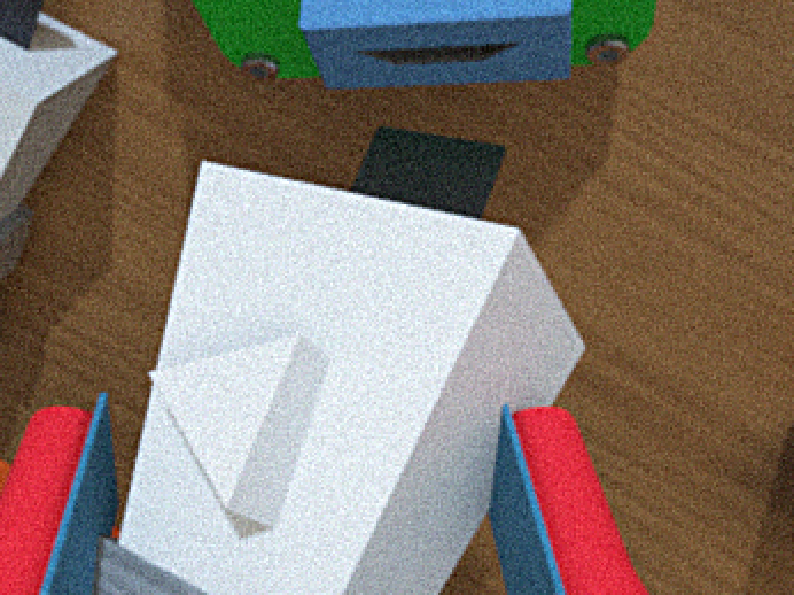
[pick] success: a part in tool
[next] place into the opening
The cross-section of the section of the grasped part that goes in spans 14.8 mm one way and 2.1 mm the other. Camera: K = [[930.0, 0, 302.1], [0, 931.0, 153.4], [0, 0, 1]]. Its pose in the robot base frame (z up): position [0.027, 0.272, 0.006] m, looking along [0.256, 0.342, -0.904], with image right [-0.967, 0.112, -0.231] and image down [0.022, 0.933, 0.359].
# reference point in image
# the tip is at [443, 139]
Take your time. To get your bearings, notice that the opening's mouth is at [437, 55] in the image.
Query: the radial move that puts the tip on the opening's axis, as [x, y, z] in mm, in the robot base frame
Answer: [1.1, 0.9, -0.9]

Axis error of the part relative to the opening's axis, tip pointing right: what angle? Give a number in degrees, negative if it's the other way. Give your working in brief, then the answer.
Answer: Tip at [443, 139]
30 mm back along its center line: [334, 415]
If it were straight, that would be at [434, 437]
The difference has a component of 101.6 px left
At about 11.01 px/mm, that's 101.6 / 11.01 = 9.2 mm
Its rear end leans asin(9.2 / 30) = 18° that way, so its tip points right
Final answer: 18

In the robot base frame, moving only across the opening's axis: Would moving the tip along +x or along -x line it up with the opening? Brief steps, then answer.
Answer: Move right ≈ -1.0 mm, along [-0.99, 0.09, -0.09]
Move farther from the camera ≈ 1.4 mm, along [0.13, 0.73, -0.67]
x: -1.0 × -0.99 + 1.4 × 0.13 = 1.2 mm
Final answer: +x

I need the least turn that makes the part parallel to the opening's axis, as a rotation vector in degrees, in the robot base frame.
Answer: [0, -13, 12]

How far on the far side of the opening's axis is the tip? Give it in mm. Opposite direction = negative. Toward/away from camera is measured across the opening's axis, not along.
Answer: -1.4

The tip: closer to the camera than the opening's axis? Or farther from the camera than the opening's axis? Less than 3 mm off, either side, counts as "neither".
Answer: neither

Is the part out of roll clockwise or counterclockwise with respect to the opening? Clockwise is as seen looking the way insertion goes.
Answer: counterclockwise

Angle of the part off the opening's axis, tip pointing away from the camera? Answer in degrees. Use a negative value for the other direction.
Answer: -3

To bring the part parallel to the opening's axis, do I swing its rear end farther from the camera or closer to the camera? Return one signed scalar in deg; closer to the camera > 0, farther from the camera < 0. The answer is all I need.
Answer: 3

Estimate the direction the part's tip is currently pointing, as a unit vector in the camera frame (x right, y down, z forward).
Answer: [0.39, -0.86, 0.34]

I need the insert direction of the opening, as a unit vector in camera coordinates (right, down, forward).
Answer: [0.10, -0.89, 0.44]

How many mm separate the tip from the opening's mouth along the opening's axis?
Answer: 11.3 mm

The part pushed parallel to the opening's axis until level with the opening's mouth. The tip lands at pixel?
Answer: [446, 48]
